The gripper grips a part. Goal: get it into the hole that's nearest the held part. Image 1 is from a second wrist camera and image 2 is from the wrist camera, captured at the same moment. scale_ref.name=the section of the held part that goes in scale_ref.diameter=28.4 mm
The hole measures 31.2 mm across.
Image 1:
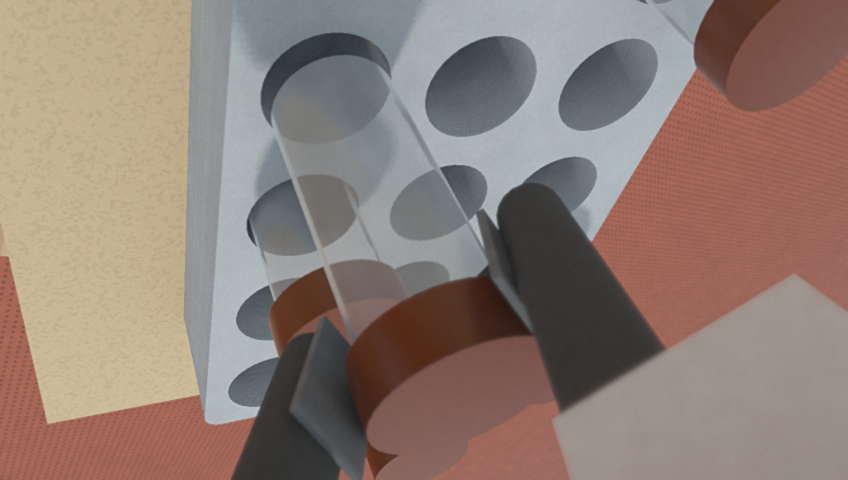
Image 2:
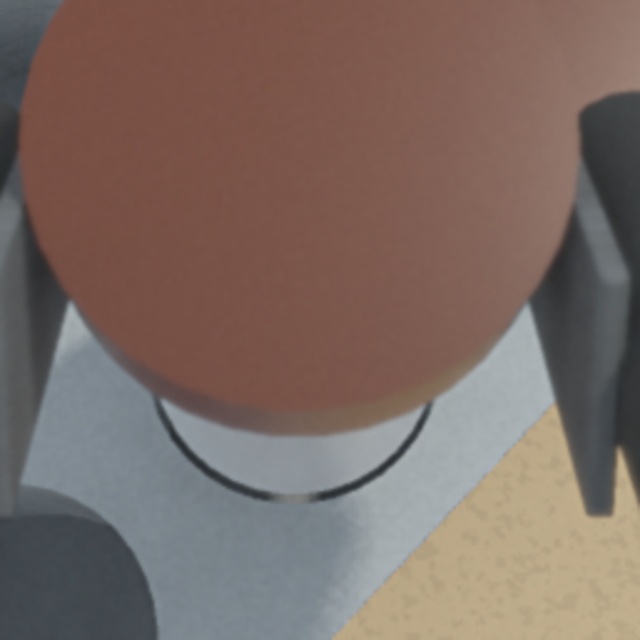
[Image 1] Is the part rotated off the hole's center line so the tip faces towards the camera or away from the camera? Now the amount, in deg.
0°
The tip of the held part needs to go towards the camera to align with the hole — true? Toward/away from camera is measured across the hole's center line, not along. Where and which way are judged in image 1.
no
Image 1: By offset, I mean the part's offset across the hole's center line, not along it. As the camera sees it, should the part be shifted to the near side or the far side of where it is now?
the far side
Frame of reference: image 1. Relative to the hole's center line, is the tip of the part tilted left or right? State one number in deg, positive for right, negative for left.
0
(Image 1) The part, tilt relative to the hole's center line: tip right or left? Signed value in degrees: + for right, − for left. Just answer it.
0
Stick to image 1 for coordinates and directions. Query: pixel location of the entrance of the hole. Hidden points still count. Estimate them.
(327, 91)
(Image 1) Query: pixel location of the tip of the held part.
(333, 106)
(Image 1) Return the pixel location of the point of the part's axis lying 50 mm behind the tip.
(410, 275)
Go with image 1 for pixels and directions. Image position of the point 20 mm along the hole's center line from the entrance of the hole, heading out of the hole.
(354, 148)
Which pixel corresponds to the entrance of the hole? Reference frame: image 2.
(293, 352)
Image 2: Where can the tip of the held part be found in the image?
(294, 351)
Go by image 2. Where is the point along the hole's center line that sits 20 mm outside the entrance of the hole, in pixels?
(293, 314)
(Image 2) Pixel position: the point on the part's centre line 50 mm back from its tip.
(297, 233)
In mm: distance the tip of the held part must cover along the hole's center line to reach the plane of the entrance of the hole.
7 mm
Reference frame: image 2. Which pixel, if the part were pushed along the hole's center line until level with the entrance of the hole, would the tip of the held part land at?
(294, 363)
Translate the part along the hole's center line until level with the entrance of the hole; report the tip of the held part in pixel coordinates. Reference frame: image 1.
(324, 89)
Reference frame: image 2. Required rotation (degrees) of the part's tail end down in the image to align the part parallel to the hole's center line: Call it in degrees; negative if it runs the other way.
0
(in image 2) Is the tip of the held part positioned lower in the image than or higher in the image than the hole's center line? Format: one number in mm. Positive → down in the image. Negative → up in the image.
1
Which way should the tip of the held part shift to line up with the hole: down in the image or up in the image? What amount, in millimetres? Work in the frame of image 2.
up, 1 mm
